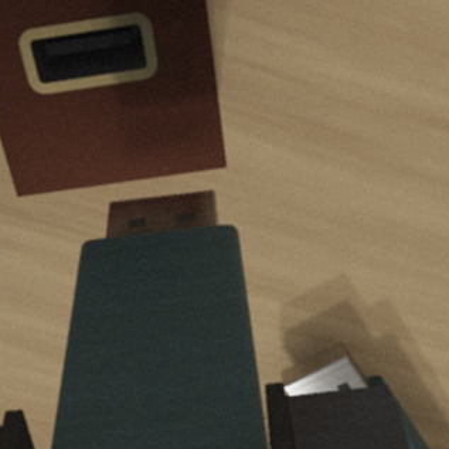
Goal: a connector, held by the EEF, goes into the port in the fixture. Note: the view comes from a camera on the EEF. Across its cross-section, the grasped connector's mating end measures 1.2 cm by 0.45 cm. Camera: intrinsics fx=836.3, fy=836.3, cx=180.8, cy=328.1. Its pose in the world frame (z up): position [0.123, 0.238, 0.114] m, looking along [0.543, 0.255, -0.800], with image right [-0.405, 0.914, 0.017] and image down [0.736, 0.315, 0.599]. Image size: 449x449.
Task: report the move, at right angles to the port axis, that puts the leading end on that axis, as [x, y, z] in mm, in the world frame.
[-10.0, -13.5, 0.0]
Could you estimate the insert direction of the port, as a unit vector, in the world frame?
[0.00, 0.00, -1.00]
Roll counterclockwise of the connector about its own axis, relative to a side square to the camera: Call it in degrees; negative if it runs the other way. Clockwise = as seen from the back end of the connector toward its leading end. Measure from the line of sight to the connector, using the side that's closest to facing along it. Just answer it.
8
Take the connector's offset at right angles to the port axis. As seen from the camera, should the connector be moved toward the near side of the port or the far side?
near
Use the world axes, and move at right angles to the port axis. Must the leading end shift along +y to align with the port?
No
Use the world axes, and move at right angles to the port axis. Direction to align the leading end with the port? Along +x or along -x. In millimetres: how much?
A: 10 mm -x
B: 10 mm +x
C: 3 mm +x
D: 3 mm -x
A
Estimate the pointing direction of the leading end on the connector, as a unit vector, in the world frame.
[0.00, 0.00, -1.00]
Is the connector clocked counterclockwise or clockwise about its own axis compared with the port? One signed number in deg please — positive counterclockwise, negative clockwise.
-1
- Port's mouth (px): [89, 54]
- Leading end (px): [164, 212]
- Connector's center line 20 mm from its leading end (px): [164, 316]
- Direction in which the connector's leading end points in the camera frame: [-0.02, -0.60, 0.80]
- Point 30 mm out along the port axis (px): [63, 174]
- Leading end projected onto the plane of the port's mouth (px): [164, 172]
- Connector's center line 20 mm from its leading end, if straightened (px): [164, 315]
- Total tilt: 0°
